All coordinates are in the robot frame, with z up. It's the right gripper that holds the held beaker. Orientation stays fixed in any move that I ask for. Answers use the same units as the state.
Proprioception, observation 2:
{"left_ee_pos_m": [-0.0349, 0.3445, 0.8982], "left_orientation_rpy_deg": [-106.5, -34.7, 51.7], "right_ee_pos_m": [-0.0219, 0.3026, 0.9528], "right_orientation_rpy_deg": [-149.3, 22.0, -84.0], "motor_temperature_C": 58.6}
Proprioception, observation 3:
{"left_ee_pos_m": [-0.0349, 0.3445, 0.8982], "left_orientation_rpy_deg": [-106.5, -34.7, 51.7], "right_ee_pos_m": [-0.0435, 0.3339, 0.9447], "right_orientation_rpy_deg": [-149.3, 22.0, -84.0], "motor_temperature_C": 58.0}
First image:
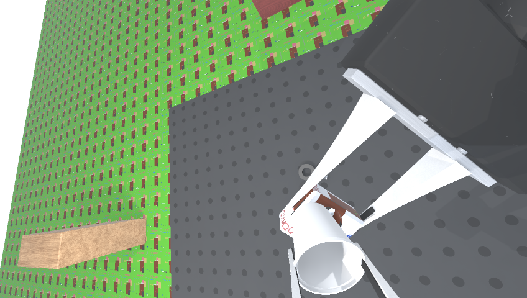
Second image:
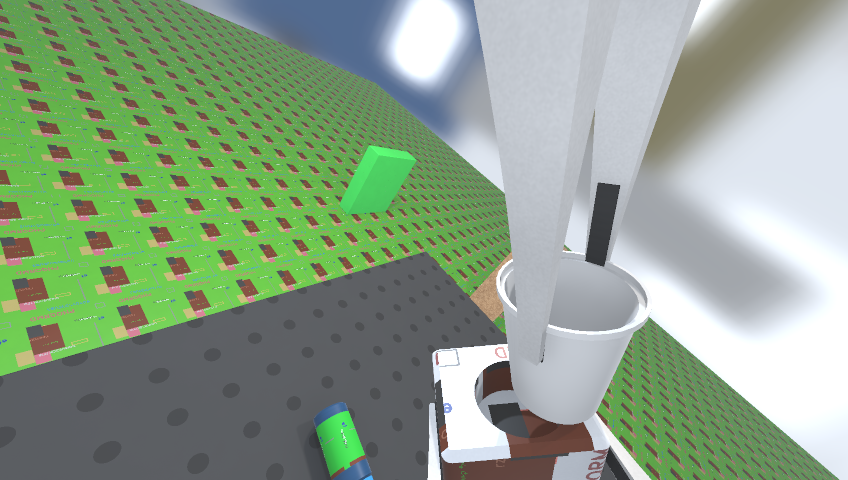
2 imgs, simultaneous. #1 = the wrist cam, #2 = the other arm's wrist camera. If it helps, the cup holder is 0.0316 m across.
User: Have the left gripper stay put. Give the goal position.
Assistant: [-0.0349, 0.3445, 0.8982]
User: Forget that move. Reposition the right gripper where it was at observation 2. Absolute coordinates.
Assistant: [-0.0219, 0.3026, 0.9528]
